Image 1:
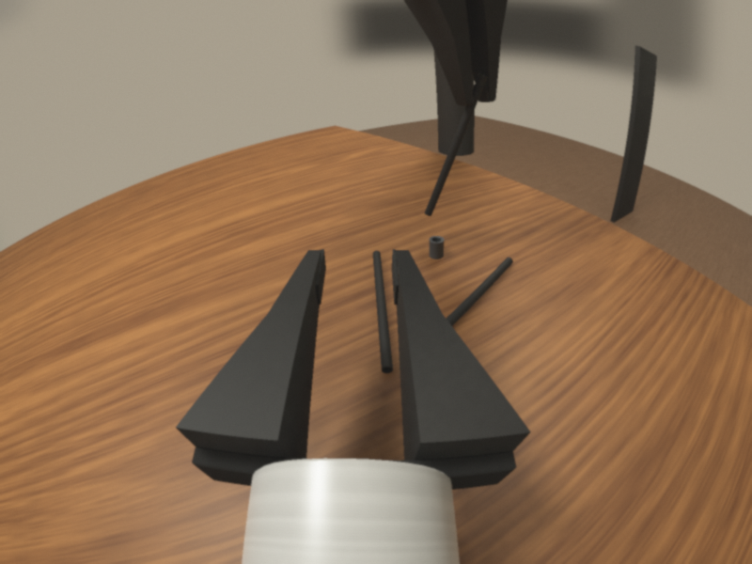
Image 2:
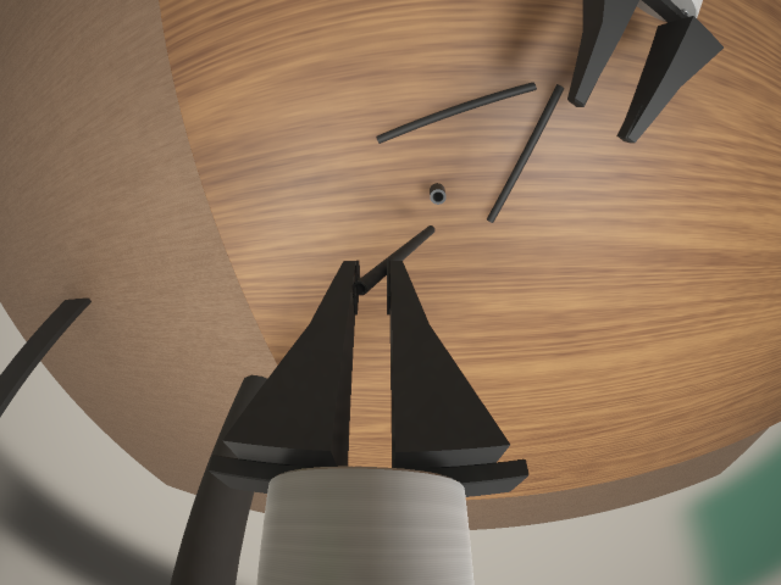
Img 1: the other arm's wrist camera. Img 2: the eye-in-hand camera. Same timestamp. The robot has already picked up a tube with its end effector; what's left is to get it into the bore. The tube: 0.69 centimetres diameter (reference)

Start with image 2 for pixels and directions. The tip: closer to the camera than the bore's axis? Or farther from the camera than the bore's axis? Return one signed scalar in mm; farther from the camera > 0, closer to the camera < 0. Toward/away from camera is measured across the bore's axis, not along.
21.6

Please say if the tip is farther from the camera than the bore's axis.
yes

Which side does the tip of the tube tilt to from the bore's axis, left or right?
right

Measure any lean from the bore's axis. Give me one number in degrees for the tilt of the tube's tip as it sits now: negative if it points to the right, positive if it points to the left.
-14°

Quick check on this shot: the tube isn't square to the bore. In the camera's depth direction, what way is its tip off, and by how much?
Away from the camera, 15°

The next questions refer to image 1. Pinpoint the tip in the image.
(428, 214)

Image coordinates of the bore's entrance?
(436, 239)

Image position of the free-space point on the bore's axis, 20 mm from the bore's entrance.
(436, 217)

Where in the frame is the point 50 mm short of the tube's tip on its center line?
(448, 164)

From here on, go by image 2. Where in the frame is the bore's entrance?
(438, 197)

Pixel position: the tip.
(430, 229)

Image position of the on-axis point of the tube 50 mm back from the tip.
(412, 244)

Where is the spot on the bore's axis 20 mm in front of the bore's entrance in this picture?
(439, 206)

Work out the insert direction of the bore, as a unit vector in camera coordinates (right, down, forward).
[0.09, -0.59, 0.80]

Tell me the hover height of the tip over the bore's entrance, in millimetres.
13.4 mm

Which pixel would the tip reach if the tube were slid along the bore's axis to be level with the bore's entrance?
(430, 222)

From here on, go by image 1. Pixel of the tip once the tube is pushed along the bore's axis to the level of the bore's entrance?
(428, 227)
